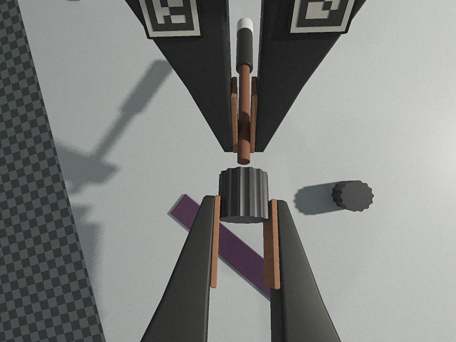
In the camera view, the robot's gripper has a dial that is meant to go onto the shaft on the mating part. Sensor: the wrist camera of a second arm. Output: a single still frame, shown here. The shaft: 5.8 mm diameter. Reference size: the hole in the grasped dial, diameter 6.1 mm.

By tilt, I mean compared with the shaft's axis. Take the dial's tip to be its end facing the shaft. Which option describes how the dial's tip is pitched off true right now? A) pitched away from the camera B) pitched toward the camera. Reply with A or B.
B

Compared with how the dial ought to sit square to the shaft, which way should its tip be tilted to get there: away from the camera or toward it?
Away from the camera
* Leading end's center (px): (243, 175)
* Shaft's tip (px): (243, 161)
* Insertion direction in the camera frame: [0.04, -0.89, 0.45]
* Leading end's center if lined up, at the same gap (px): (243, 175)
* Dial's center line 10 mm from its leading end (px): (243, 197)
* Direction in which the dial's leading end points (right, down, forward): [0.02, -0.94, 0.34]
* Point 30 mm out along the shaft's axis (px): (243, 229)
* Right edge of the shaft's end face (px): (250, 161)
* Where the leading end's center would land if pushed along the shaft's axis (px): (243, 161)
